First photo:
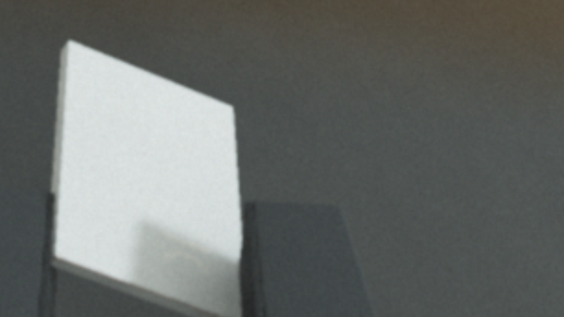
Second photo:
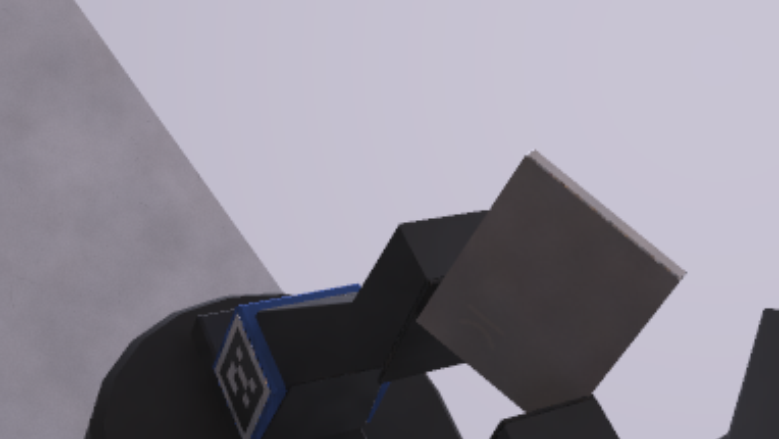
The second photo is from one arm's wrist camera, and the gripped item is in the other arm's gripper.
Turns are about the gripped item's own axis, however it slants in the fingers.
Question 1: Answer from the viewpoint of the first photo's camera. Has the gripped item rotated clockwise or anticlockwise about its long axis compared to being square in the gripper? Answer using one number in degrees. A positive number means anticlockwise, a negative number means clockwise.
-29
